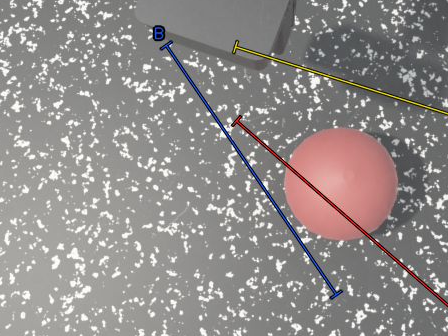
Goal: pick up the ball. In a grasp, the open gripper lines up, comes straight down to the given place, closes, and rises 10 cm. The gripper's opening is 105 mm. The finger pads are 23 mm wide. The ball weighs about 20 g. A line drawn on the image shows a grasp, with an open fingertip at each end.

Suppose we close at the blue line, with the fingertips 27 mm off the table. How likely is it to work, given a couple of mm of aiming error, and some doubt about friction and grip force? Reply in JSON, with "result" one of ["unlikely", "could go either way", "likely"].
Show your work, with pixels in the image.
Open fingertips: (166, 45) and (336, 294)
Way in: clear.
The fingers overlap it by 9 mm from their tips.
They only catch its edge, so the first finger pushes it aside.
Answer: {"result": "unlikely"}
